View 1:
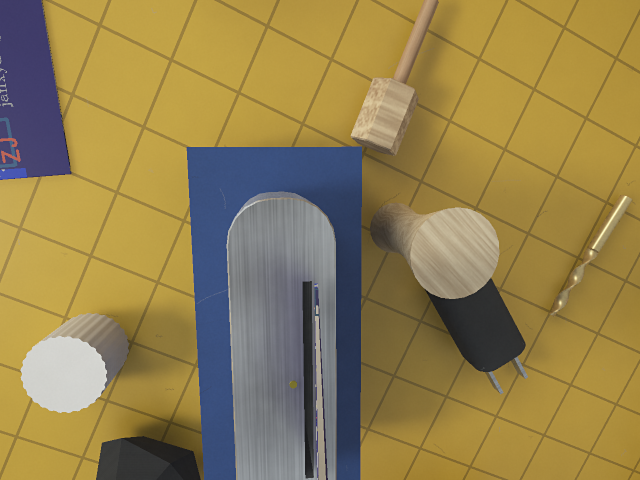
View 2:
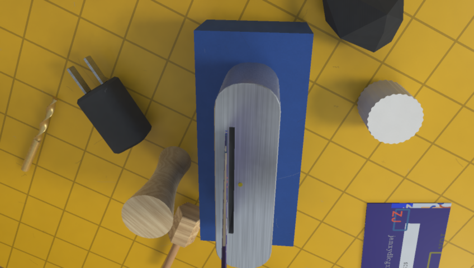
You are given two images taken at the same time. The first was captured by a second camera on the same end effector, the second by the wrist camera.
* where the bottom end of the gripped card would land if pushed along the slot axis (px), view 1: (316, 379)

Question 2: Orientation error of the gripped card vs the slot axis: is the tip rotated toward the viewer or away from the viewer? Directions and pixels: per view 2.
away

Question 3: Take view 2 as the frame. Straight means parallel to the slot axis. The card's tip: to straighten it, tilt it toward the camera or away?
Toward, by 3°.
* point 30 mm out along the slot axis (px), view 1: (322, 453)
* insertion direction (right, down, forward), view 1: [-0.12, -0.15, 0.98]
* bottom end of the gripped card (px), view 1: (317, 382)
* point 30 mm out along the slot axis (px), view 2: (223, 225)
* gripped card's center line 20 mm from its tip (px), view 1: (318, 428)

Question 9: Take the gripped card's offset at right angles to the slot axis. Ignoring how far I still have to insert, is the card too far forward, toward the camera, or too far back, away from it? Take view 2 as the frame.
It's too far back.
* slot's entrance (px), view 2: (231, 183)
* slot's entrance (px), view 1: (308, 383)
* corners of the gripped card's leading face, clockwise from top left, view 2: (225, 133), (227, 133), (227, 234), (225, 234)
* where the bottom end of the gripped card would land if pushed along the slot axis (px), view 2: (226, 185)
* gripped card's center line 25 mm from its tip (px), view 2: (225, 219)
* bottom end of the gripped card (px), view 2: (226, 186)
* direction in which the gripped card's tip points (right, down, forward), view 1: [-0.02, -0.19, 0.98]
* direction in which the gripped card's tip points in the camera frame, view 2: [-0.02, -0.37, 0.93]

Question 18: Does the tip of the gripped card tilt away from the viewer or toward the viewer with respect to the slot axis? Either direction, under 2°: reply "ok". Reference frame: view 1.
ok

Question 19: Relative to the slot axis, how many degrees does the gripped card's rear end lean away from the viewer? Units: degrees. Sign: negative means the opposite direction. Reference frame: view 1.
+1
